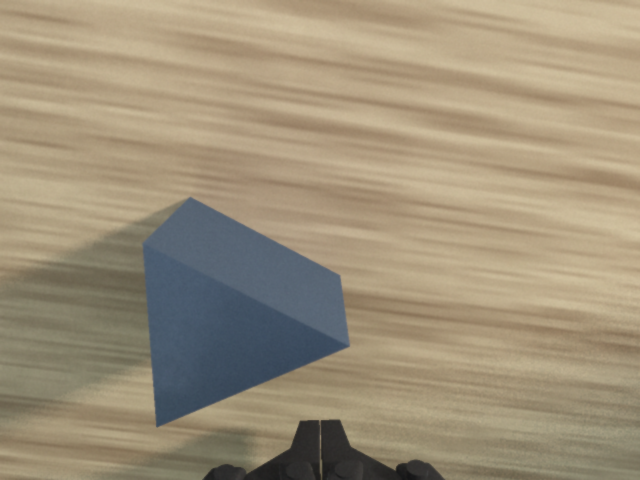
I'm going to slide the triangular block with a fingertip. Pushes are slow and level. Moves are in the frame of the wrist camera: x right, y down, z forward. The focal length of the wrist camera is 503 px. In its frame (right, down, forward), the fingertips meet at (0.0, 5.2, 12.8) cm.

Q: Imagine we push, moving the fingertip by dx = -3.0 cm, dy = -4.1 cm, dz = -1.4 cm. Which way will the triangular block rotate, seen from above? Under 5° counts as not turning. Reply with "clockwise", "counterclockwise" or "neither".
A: clockwise
